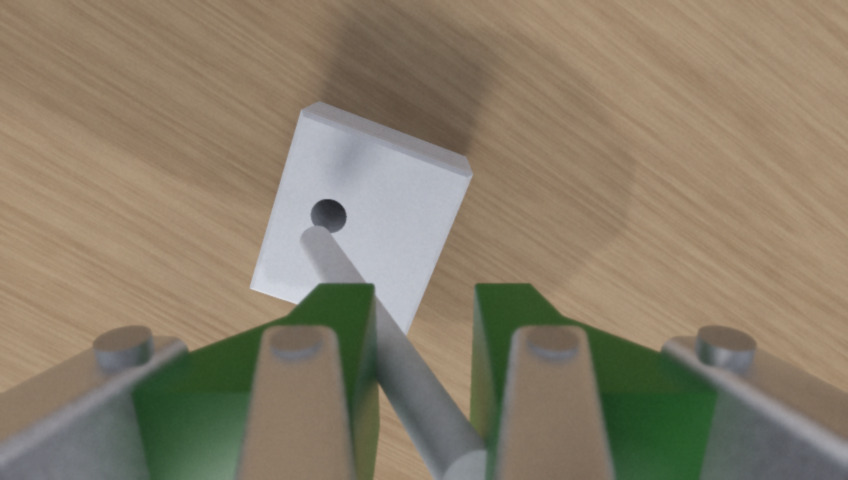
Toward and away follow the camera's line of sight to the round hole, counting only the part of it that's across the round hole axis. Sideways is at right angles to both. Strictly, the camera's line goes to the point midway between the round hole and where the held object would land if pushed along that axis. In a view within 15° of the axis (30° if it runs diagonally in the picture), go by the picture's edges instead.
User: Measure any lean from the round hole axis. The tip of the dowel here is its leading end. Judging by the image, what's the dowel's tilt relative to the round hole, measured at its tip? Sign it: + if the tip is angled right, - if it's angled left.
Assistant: -22.9°
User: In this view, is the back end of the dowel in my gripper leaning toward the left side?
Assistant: No
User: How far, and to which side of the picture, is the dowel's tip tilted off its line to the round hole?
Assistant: 22.9° to the left
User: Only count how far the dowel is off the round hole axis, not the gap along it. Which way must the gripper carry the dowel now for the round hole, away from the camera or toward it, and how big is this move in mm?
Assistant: Toward the camera, 2.4 mm.
